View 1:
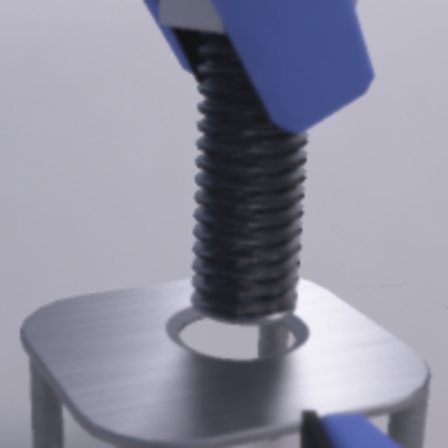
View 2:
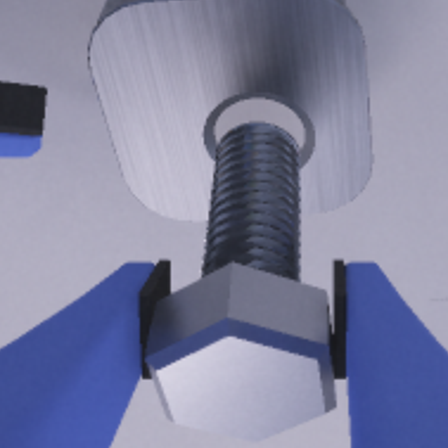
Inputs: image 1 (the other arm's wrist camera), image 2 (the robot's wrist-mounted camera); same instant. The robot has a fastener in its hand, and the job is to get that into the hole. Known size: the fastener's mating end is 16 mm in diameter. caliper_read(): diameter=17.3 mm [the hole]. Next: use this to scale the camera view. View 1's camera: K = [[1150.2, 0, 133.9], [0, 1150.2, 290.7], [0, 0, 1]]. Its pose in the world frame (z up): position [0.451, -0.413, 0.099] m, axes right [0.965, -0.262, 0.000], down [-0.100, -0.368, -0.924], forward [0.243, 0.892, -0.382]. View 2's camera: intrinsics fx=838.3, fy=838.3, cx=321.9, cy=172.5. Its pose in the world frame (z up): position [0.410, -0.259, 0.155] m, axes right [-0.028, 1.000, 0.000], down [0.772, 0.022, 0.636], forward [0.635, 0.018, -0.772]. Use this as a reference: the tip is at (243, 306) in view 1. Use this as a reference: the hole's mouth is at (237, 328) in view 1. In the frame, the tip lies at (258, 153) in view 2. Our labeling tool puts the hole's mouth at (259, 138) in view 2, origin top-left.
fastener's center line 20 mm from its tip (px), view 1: (250, 174)
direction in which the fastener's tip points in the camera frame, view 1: [-0.01, 0.93, 0.36]
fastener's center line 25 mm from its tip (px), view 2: (252, 250)
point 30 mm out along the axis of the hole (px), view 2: (248, 251)
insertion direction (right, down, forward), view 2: [0.00, -0.64, 0.77]
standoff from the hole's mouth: 3 mm
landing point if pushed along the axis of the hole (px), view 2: (259, 142)
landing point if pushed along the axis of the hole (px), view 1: (242, 328)
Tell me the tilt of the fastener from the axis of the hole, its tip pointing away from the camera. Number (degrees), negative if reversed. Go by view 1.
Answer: -1
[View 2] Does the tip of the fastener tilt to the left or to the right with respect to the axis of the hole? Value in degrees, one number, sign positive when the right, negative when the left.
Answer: -1
